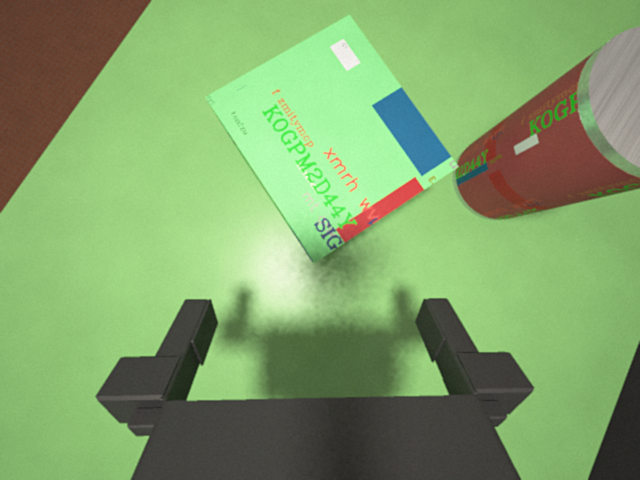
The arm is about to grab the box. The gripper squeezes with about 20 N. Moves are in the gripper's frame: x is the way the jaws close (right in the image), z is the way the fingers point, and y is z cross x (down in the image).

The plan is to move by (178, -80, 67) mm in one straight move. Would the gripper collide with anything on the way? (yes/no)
yes

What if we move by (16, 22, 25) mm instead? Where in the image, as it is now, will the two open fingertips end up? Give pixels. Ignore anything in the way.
(259, 302) and (420, 302)

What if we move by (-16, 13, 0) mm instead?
(188, 327) and (384, 325)

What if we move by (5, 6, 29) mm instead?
(239, 278) and (407, 279)

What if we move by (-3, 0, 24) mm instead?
(222, 278) and (400, 278)

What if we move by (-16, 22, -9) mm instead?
(186, 353) and (385, 351)

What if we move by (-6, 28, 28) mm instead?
(227, 305) and (384, 304)

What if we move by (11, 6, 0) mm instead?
(239, 318) and (436, 317)
